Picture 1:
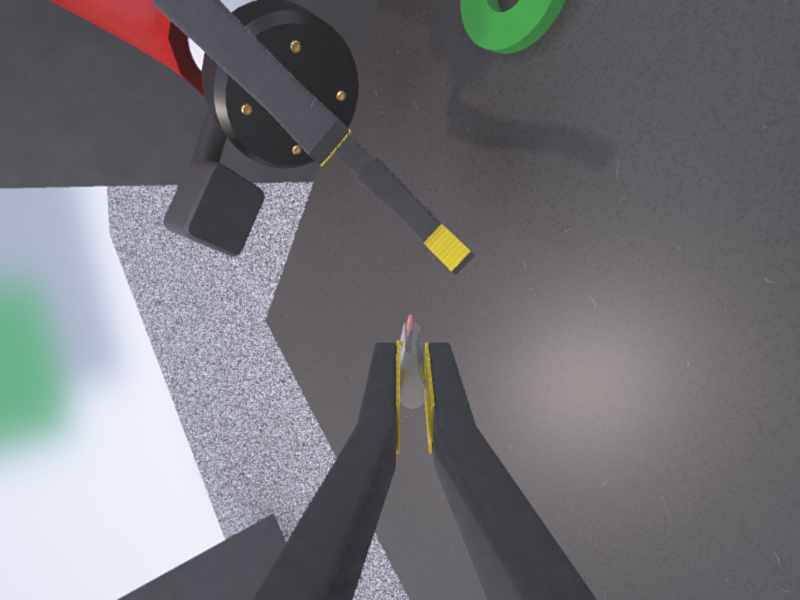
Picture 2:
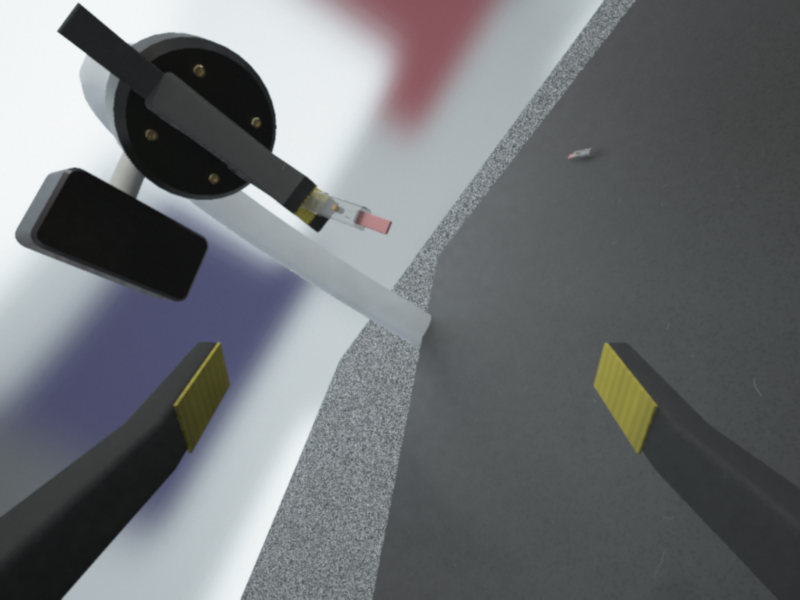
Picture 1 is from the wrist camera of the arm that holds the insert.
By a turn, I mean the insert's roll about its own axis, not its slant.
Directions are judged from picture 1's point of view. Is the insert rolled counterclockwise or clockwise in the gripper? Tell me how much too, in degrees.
clockwise, 11.9°
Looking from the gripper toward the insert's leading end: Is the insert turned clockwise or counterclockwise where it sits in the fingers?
clockwise
